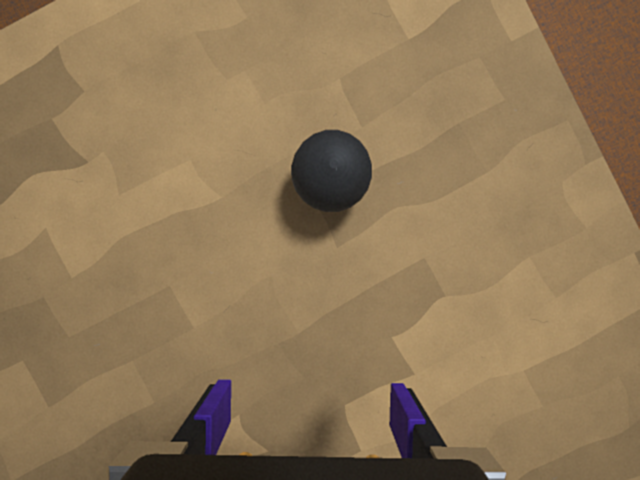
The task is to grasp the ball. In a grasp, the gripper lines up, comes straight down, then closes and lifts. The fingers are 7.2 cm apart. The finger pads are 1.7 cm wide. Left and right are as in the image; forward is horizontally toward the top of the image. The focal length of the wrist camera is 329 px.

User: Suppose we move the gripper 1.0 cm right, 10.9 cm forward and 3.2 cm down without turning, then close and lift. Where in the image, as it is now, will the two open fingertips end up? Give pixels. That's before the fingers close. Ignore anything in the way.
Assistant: [263, 171] and [395, 175]

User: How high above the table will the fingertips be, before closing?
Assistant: 4.6 cm

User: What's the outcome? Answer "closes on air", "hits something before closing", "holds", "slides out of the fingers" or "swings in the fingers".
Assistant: slides out of the fingers

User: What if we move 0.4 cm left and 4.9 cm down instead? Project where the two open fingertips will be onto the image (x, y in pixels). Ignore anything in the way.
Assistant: [246, 358] and [365, 361]

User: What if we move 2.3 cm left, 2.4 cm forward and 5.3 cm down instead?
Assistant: [216, 318] and [333, 320]

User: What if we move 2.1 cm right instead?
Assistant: [278, 400] and [435, 404]

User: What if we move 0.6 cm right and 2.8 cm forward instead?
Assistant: [244, 340] and [403, 344]
